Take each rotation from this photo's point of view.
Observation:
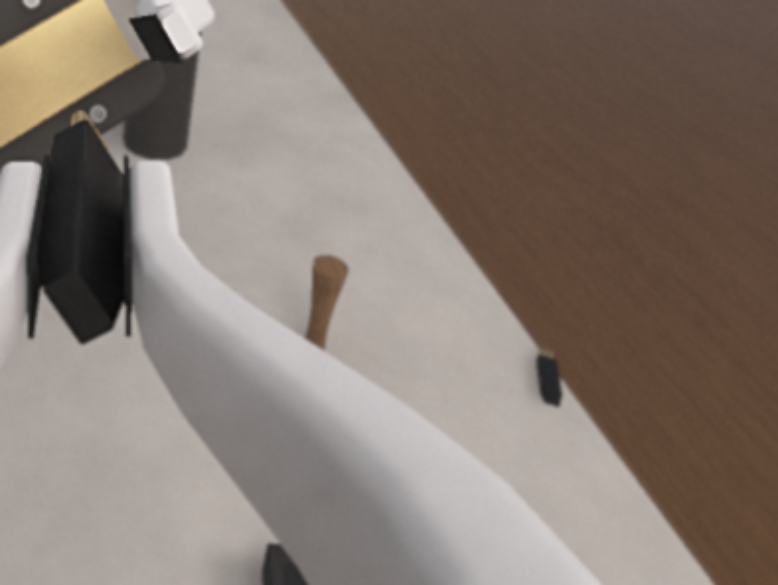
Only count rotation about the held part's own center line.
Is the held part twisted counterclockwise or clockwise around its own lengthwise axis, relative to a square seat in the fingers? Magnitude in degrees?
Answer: 30° counterclockwise

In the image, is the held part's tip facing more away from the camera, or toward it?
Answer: Away

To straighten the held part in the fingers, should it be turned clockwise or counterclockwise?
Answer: Clockwise
